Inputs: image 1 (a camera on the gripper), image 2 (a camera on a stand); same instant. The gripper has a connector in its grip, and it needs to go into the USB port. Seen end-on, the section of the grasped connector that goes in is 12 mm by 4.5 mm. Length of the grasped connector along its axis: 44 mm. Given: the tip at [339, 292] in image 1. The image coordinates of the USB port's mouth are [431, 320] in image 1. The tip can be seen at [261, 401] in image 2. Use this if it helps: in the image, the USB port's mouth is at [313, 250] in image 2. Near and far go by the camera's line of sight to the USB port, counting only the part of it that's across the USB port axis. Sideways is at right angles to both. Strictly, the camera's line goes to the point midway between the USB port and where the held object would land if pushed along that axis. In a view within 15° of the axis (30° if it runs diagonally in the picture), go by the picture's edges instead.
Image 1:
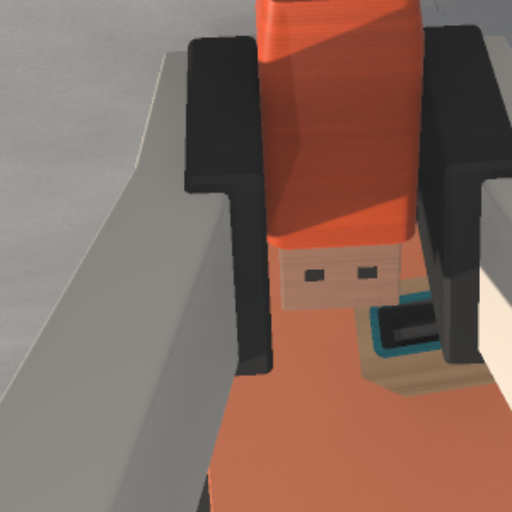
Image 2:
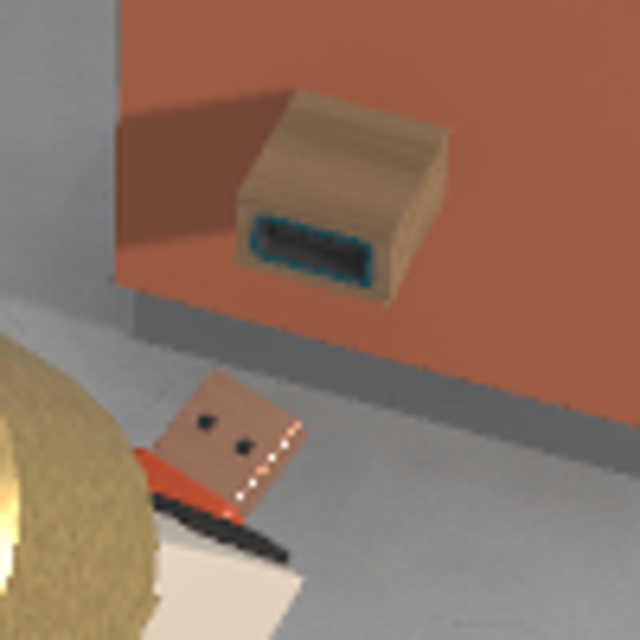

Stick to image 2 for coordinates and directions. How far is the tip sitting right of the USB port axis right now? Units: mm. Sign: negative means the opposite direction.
+3.0
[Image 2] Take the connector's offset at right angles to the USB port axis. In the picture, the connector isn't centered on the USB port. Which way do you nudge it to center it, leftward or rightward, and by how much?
Leftward, 3.0 mm
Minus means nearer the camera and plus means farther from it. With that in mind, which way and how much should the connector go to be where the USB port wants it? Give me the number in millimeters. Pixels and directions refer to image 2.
+1.6 mm
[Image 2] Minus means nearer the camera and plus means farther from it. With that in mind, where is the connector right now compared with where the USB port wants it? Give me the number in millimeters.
-1.6 mm
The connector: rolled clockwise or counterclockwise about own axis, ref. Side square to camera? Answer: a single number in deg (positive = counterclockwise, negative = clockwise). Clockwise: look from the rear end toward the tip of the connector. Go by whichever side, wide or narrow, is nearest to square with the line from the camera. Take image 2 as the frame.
+25
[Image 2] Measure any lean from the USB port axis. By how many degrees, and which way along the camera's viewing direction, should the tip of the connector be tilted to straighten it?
31° away from the camera
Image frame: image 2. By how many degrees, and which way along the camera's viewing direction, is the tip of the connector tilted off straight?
31° toward the camera
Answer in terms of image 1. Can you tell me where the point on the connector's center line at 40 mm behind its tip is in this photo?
[338, 2]
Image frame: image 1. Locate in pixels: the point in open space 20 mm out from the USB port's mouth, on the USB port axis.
[384, 290]
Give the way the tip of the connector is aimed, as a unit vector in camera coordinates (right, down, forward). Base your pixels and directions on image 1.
[0.03, 0.71, 0.70]
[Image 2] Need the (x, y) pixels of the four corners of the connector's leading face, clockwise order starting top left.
[213, 365], [301, 420], [309, 437], [223, 383]
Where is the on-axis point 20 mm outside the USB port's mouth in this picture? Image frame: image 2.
[249, 365]
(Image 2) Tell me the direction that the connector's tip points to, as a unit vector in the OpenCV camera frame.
[0.59, -0.76, 0.28]
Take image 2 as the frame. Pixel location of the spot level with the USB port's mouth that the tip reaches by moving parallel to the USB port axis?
[342, 254]
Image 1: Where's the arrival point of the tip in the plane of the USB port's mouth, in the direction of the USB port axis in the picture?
[403, 329]
